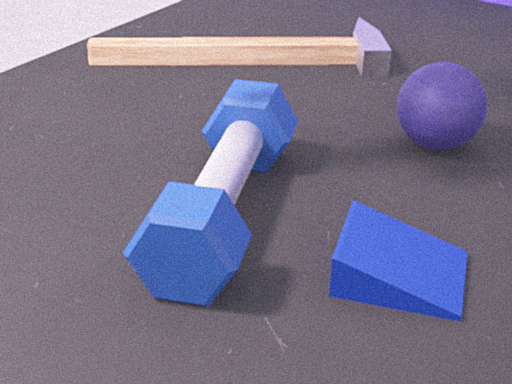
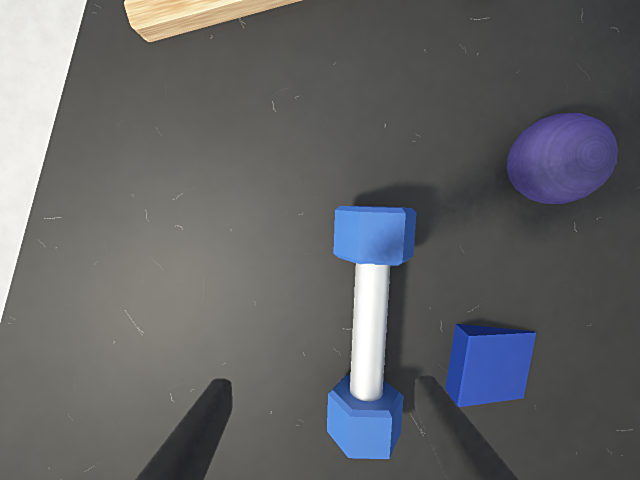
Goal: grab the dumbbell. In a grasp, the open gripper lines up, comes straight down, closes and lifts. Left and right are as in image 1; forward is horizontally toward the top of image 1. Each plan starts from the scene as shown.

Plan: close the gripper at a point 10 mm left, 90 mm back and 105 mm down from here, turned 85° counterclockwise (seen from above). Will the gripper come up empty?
Yes

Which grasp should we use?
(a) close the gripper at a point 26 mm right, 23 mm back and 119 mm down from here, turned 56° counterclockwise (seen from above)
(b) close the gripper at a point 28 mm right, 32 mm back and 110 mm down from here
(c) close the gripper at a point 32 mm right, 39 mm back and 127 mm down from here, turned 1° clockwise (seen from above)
(c)

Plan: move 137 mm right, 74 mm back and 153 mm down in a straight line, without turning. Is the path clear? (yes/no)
no

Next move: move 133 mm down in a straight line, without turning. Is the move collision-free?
No.

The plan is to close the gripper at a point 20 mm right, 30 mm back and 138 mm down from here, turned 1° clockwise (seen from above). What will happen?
It's held firmly, and lifts cleanly.

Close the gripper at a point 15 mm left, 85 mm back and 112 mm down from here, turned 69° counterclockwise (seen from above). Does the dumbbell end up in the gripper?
No.
